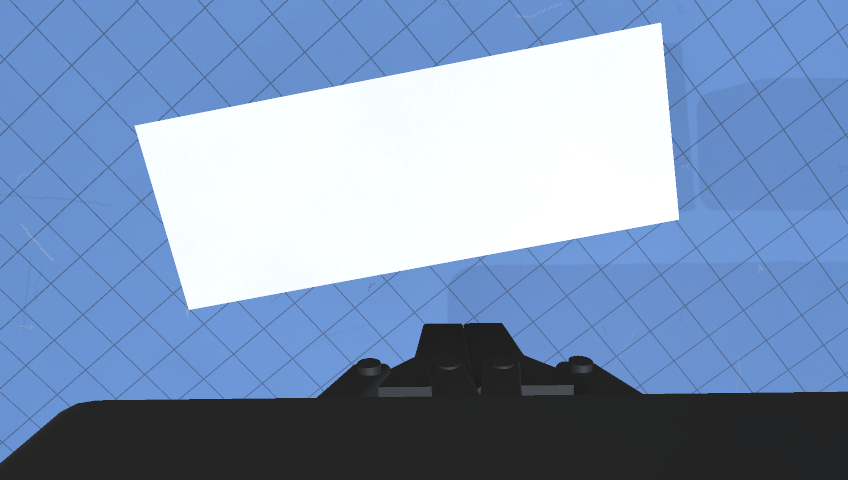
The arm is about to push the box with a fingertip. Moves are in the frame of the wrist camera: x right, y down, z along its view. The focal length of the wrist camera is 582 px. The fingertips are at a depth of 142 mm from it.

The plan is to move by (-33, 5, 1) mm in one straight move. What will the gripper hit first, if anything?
Nothing
